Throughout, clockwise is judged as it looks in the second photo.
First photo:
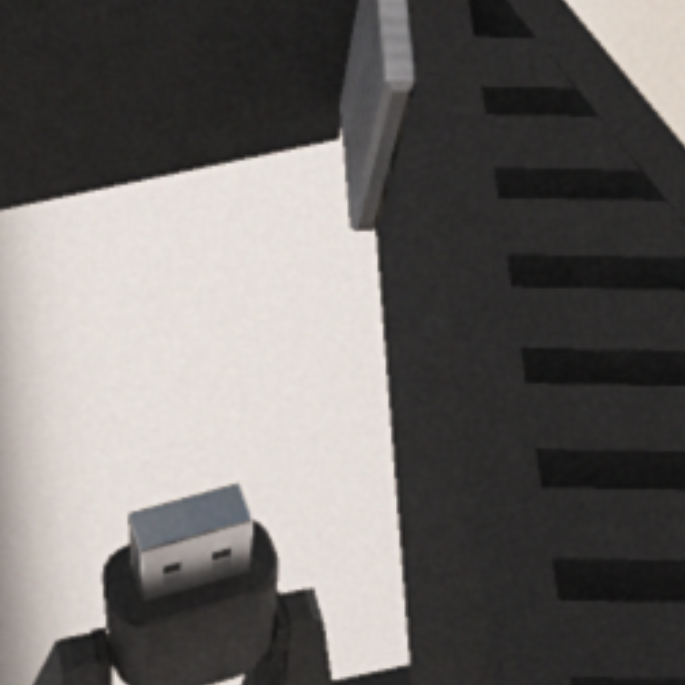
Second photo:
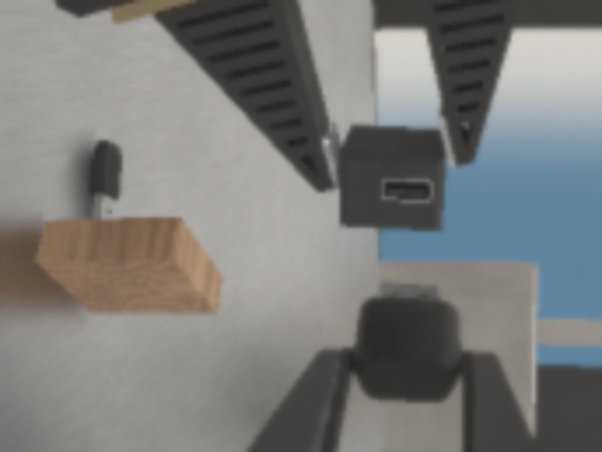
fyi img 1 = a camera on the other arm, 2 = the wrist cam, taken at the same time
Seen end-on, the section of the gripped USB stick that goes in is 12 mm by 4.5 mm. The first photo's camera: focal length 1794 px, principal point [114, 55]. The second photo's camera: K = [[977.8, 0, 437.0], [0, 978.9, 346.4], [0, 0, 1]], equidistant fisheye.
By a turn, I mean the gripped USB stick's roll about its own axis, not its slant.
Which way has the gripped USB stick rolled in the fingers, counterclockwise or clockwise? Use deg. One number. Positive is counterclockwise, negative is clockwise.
-3.8
